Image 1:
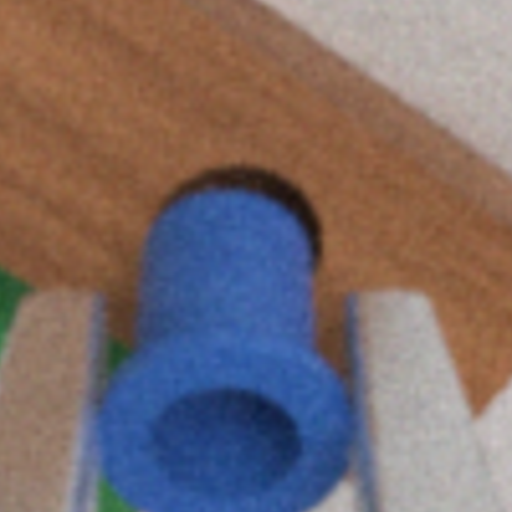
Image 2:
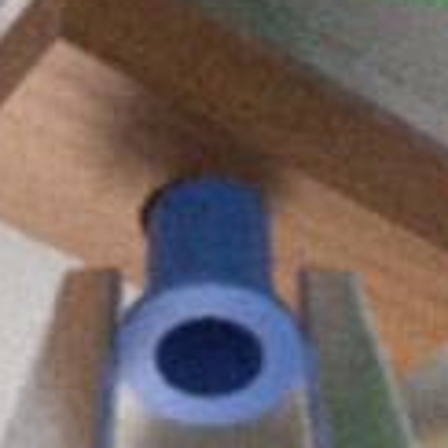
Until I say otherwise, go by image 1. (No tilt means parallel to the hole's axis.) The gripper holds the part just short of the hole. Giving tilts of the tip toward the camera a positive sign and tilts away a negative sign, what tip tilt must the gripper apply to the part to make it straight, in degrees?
-11°
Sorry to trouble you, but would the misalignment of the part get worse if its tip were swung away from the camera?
No
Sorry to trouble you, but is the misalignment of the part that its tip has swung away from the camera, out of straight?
No
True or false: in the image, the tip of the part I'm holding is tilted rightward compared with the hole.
True
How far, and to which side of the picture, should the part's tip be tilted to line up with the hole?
2° to the left
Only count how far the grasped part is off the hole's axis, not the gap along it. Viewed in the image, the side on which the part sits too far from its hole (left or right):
Left
